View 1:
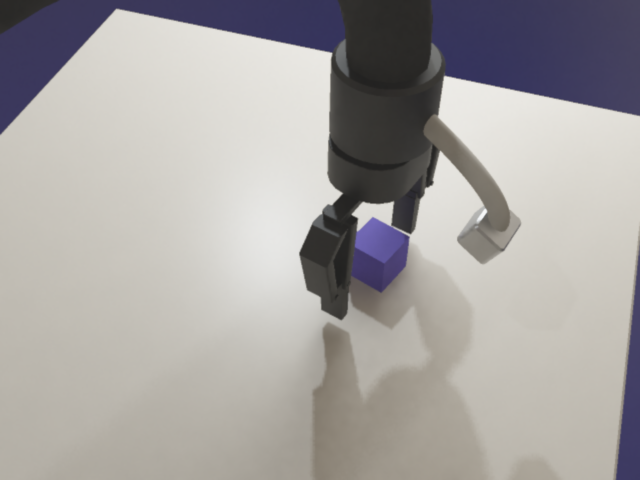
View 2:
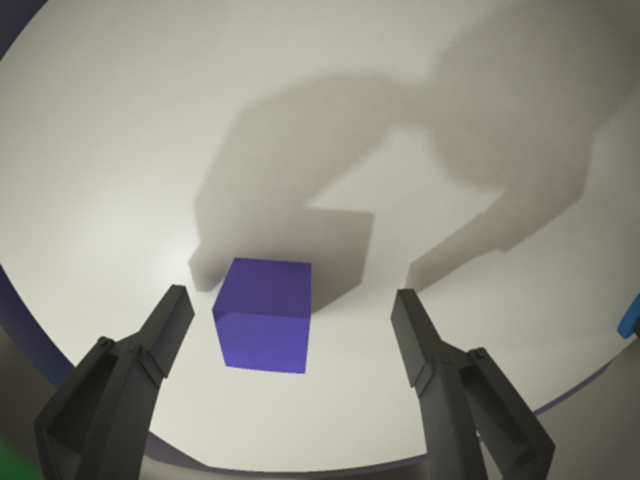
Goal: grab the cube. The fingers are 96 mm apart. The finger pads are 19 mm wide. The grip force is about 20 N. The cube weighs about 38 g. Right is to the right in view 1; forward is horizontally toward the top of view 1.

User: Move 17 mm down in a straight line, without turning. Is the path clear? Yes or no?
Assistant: No
